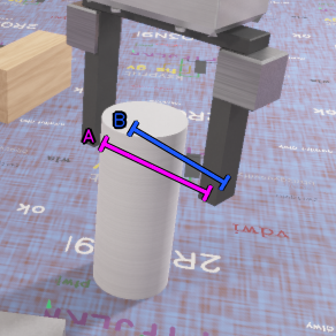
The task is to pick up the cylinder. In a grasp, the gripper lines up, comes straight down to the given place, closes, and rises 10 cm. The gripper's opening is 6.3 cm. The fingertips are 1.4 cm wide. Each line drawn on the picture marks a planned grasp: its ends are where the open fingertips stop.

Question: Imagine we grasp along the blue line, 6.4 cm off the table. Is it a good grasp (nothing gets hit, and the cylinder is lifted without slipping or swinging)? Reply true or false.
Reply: false
